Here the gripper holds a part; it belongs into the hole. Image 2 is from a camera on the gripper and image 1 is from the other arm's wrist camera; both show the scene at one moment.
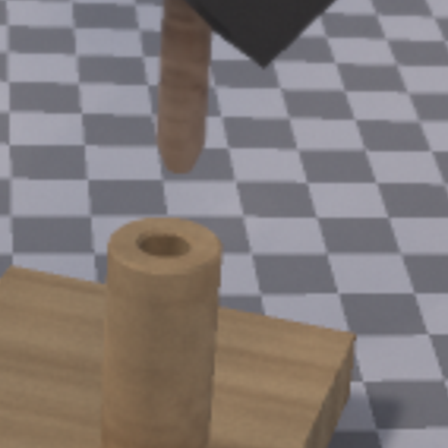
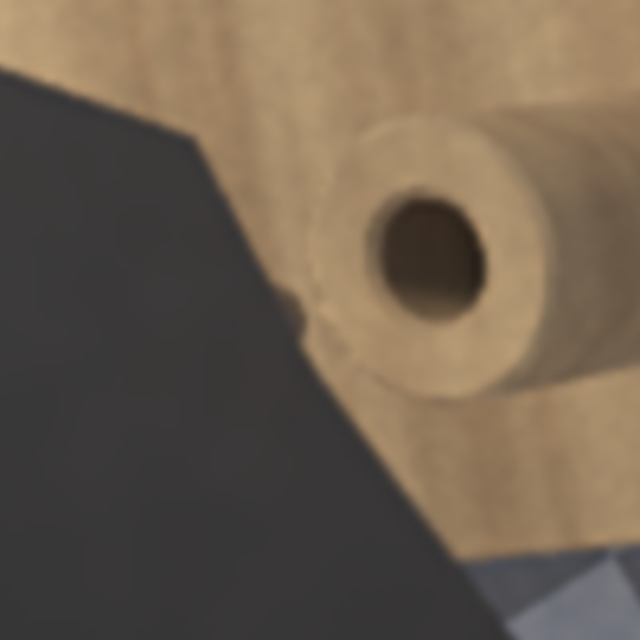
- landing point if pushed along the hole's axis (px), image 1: x=174, y=250
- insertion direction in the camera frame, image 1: [-0.17, 0.86, 0.48]
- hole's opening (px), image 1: x=165, y=242
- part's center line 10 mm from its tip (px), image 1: x=184, y=78
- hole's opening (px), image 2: x=426, y=261
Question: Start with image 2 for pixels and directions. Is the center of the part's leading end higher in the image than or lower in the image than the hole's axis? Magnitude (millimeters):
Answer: 1 mm lower
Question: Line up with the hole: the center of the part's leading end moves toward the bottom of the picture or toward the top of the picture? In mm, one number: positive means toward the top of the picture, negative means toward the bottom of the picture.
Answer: +1
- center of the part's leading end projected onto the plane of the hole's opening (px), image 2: x=408, y=297
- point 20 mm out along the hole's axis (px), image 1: x=175, y=71
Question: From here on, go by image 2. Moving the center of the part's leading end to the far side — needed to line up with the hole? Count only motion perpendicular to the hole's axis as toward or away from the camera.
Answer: no
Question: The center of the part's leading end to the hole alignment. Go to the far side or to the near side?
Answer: near side
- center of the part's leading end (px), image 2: x=276, y=320
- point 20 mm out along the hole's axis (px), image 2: x=149, y=306
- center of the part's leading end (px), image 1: x=179, y=166
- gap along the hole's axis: 10 mm
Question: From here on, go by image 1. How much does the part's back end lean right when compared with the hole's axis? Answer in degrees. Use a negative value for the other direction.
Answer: 0
